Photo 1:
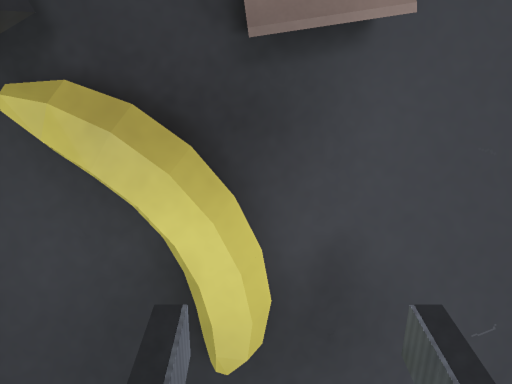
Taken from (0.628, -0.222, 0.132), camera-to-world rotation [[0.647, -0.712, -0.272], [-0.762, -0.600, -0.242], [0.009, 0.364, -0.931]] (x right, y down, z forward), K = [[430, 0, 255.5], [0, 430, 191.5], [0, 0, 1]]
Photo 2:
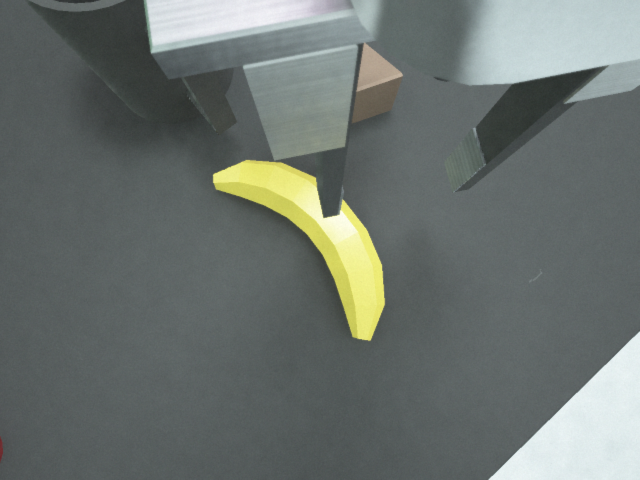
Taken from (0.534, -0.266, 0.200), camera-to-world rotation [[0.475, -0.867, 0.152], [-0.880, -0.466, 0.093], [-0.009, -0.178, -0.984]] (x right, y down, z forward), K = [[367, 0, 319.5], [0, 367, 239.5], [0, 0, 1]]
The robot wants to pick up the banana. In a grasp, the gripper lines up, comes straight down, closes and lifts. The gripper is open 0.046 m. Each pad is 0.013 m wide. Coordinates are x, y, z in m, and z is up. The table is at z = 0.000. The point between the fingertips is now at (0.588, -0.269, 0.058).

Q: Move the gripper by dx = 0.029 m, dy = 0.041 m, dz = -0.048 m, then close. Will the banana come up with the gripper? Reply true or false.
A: false
